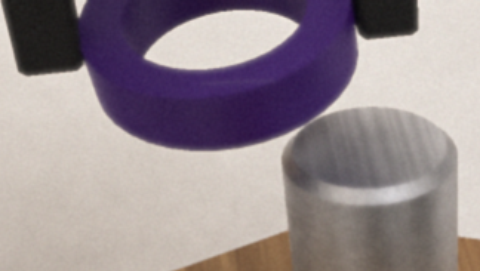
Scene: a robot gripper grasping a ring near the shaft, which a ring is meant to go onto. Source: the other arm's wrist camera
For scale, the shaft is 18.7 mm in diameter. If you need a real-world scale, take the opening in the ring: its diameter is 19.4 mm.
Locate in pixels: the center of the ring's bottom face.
(227, 64)

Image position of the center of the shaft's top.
(369, 146)

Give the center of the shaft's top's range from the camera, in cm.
14.3 cm

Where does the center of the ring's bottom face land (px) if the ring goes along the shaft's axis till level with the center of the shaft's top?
(233, 105)

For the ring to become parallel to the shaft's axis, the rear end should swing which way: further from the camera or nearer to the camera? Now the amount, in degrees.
9° further

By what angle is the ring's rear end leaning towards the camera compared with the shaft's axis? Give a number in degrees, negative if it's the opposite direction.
9

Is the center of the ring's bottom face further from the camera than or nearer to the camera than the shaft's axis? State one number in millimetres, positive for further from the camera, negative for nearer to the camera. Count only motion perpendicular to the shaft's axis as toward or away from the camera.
10

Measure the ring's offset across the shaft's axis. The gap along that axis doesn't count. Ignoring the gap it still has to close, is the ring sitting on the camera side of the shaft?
No

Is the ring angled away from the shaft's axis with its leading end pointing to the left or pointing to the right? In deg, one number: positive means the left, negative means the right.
-5

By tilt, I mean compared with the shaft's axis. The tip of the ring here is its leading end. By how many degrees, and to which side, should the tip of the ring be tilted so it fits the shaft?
5° to the left

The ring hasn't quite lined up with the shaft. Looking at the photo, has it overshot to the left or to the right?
It has overshot to the left.

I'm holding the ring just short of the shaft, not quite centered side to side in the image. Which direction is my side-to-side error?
Leftward.
